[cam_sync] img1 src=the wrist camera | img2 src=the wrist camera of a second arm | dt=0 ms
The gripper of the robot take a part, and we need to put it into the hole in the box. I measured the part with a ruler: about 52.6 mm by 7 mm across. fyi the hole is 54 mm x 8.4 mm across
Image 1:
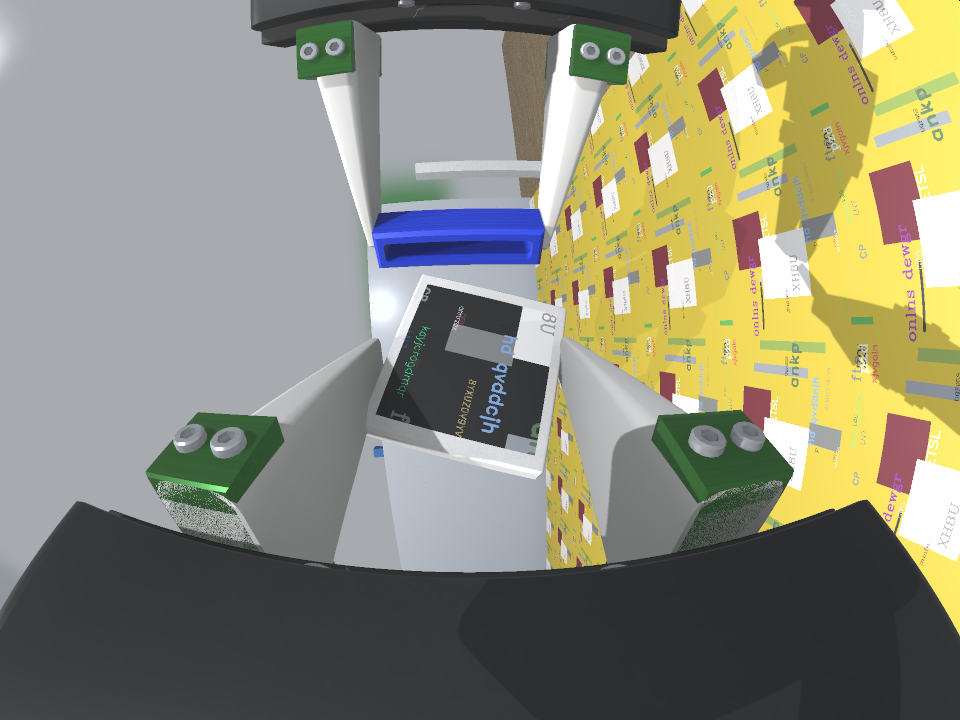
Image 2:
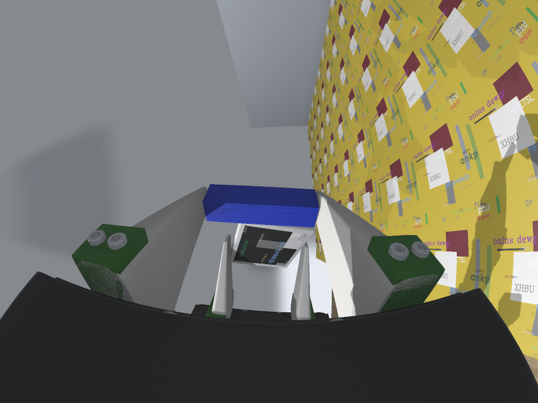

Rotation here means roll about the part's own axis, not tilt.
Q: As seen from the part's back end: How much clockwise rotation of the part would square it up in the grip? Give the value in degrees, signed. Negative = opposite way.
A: -5.4
